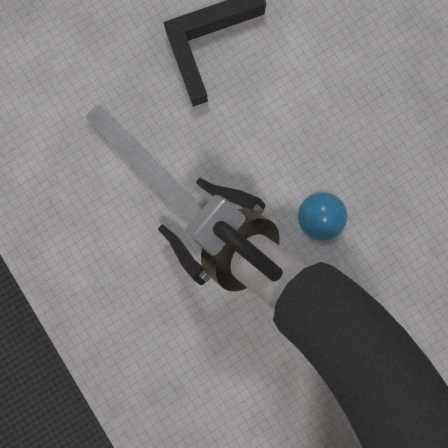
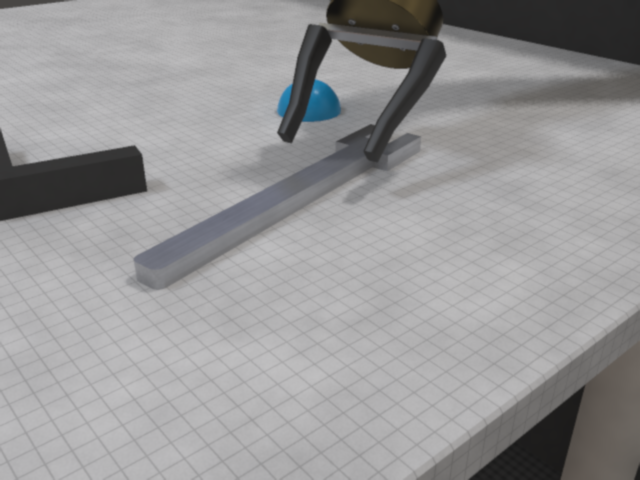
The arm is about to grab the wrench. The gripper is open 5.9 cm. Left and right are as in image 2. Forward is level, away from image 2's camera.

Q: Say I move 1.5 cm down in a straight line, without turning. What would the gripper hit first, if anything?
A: Nothing
